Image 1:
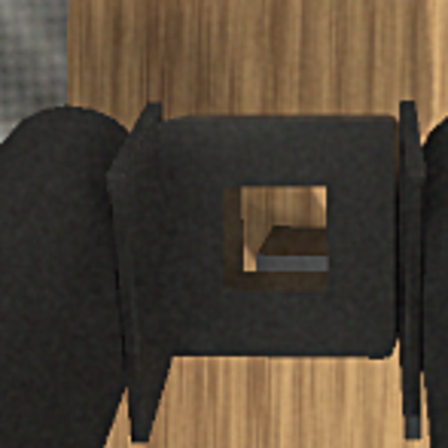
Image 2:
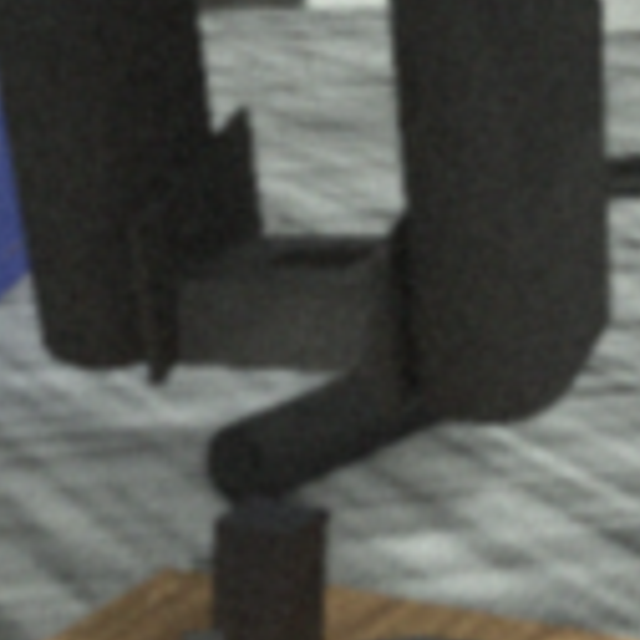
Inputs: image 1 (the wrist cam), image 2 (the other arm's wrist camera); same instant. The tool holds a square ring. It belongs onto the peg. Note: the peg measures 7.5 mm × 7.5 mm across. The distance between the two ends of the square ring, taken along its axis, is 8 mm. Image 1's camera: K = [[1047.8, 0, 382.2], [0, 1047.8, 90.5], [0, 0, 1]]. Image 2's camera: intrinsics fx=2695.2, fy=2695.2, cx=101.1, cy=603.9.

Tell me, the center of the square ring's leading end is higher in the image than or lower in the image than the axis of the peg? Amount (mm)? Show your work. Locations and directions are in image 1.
Leading end at [290, 223], peg at [292, 292]
Gap along the axis ≈ 13.0 mm
Pushed straight on, it lands at [298, 204]
Its miss has a component of 87.7 px toward the top of the picture
Scale that way ≈ 9.86 px/mm
Offset = 87.7 / 9.86 = 8.9 mm
So: 8.9 mm higher
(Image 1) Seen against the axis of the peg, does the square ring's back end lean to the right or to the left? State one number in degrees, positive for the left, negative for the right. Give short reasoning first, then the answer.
Leading end at [290, 223]
10 mm back along its center line: [270, 244]
If it were straight, that would be at [281, 241]
The difference has a component of 11.5 px to the left
At about 12.66 px/mm, that's 11.5 / 12.66 = 0.9 mm
Its back end leans asin(0.9 / 10) = 5° that way, so its leading end points to the right
So: 5
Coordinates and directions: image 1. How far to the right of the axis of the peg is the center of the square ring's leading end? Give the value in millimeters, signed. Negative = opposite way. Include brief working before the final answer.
Leading end at [290, 223], peg at [292, 292]
Gap along the axis ≈ 13.0 mm
Pushed straight on, it lands at [298, 204]
Its miss has a component of 6.5 px to the right
Scale that way ≈ 9.91 px/mm
Offset = 6.5 / 9.91 = 0.7 mm
So: 0.7
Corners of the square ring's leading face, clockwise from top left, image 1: [180, 114], [399, 113], [400, 333], [183, 330]
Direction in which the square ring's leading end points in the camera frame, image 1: [0.07, -0.04, 1.00]
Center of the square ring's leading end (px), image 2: [324, 344]
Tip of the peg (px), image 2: [271, 514]
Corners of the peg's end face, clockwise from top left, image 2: [212, 519], [251, 496], [329, 509], [292, 532]
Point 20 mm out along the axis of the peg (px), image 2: [278, 284]
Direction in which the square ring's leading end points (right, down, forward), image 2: [0.08, 0.95, 0.31]
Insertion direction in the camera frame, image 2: [-0.01, 0.94, 0.34]
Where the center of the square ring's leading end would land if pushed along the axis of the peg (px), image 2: [319, 488]
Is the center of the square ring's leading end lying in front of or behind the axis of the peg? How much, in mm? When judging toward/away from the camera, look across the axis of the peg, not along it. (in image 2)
7.9 mm behind
